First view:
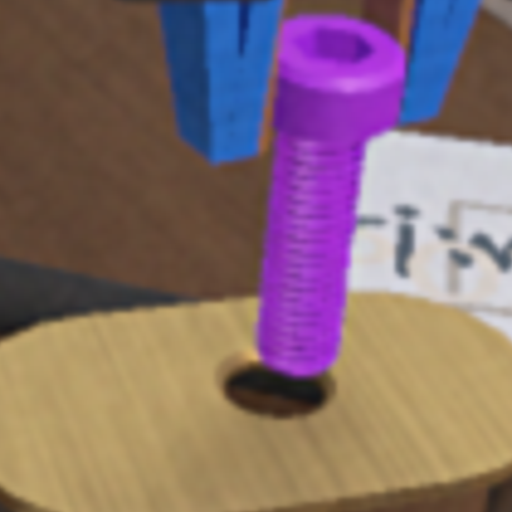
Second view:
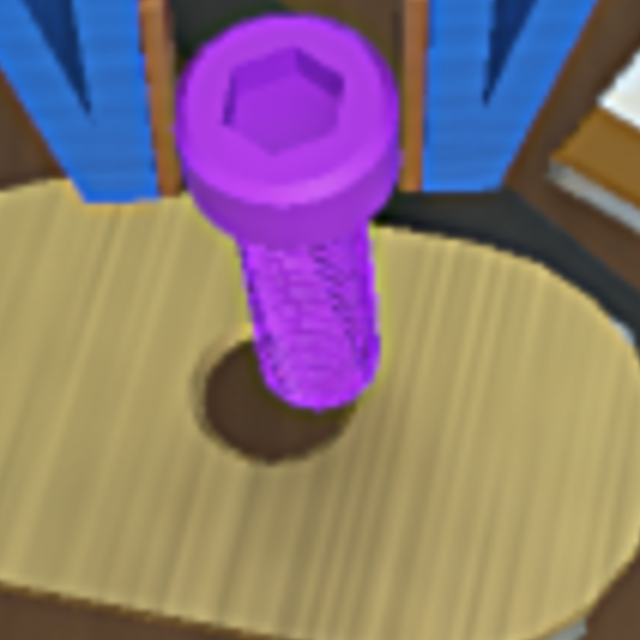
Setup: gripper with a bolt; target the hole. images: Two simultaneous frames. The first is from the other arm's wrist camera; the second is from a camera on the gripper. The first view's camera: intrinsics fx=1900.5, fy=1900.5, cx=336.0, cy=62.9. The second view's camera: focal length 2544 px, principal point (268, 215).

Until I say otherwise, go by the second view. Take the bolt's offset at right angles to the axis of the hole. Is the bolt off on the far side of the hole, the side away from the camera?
Yes
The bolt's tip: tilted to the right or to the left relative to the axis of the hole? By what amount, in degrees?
Right, 2.5°
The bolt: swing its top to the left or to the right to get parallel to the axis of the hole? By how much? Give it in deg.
Right, 2.5°
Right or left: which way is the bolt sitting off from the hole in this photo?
right
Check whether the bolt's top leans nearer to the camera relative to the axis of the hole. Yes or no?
Yes
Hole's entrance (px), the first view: (275, 382)
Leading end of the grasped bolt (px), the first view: (296, 350)
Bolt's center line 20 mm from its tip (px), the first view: (319, 165)
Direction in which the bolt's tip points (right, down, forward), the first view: [-0.11, 0.87, 0.48]
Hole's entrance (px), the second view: (274, 389)
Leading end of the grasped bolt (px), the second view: (320, 356)
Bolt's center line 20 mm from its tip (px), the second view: (298, 206)
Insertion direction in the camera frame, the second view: [0.04, 0.54, 0.84]
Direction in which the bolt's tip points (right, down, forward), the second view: [0.08, 0.49, 0.87]
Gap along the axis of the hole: 1.6 mm
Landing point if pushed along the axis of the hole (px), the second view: (321, 368)
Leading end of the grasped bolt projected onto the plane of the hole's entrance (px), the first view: (294, 365)
